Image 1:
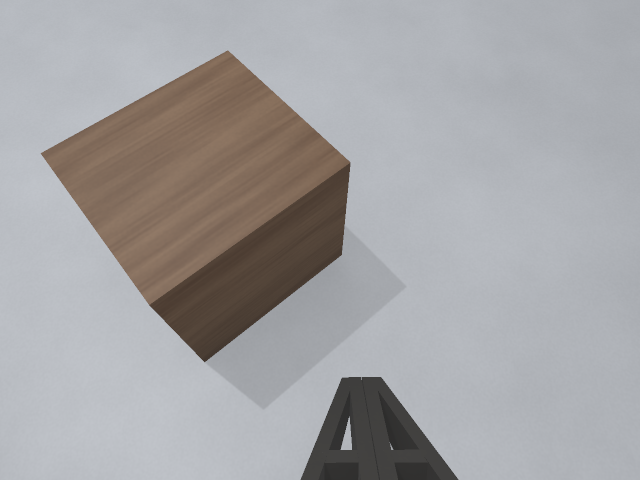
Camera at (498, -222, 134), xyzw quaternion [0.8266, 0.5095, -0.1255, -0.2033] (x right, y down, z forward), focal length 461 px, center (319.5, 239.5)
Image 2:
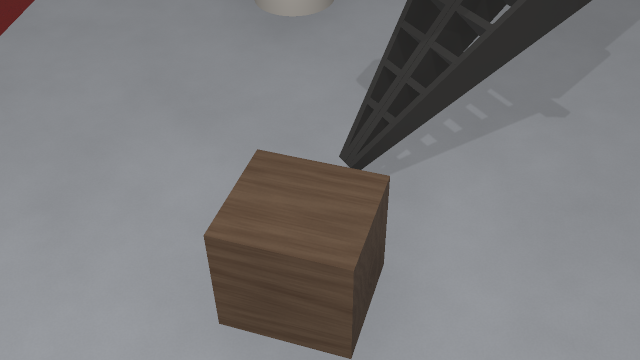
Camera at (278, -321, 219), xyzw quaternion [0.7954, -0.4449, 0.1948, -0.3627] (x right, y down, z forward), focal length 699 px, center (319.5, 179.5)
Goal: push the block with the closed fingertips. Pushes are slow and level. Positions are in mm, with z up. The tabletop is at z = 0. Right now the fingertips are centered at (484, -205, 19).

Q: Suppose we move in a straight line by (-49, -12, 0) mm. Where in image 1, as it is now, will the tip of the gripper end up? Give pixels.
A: (239, 244)

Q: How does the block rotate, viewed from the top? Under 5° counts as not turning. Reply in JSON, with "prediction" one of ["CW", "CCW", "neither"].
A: {"prediction": "neither"}
